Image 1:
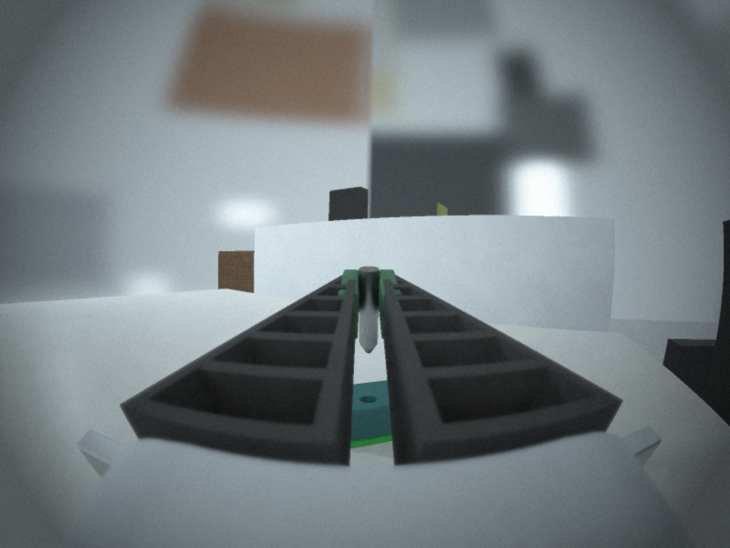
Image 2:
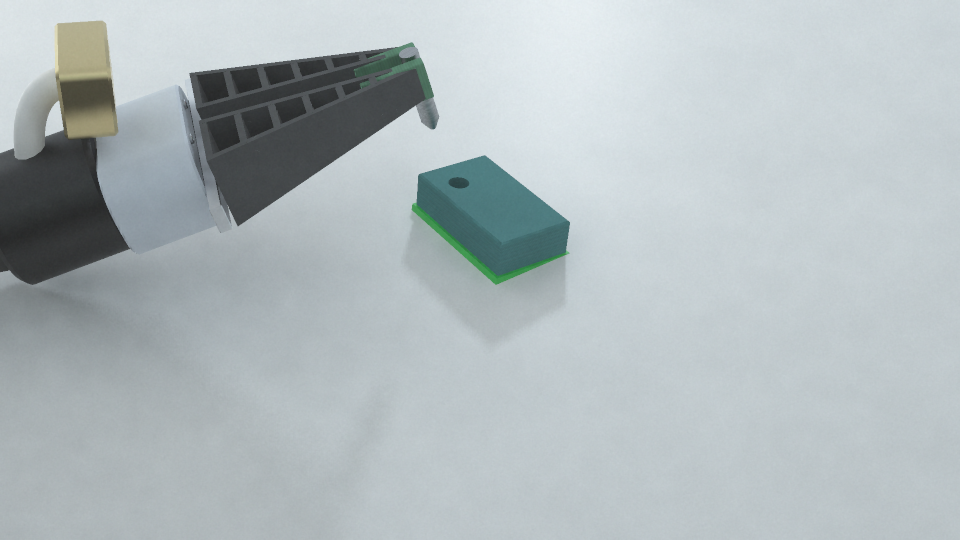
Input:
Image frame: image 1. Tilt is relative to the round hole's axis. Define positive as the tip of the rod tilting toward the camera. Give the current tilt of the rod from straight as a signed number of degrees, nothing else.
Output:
-19
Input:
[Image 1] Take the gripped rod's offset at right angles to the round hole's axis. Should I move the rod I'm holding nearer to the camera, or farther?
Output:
I should move it farther.
